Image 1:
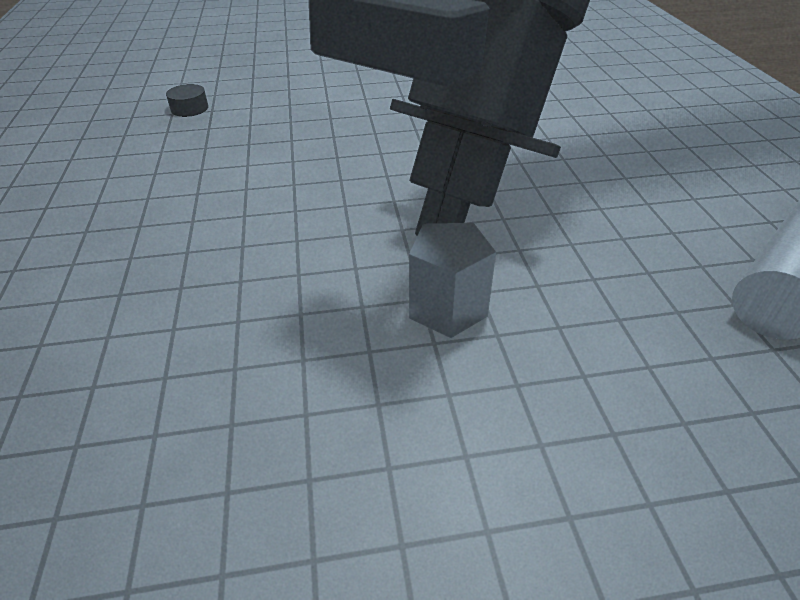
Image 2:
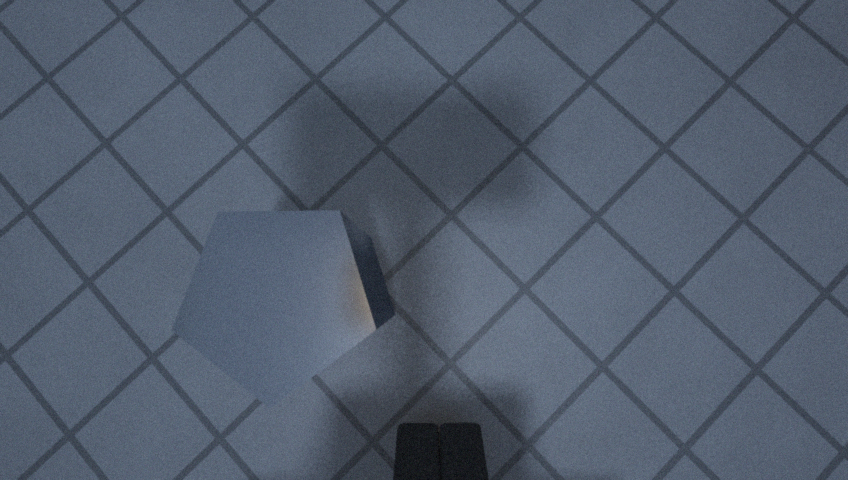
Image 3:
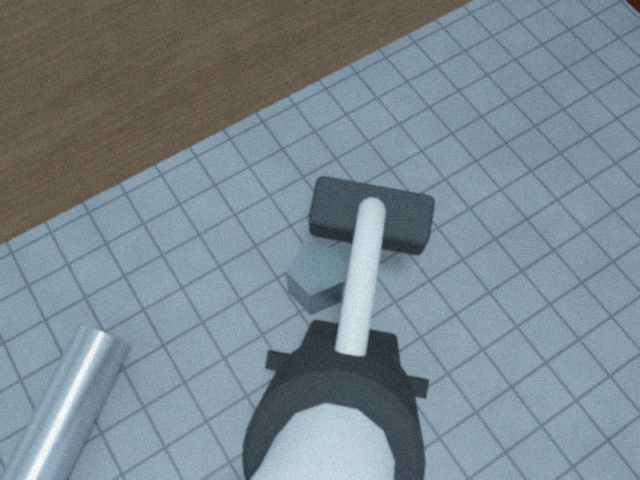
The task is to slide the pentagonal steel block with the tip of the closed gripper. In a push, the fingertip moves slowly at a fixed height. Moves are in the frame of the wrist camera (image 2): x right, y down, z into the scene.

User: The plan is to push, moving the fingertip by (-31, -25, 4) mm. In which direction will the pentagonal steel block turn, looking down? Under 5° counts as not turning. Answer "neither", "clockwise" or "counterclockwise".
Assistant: clockwise
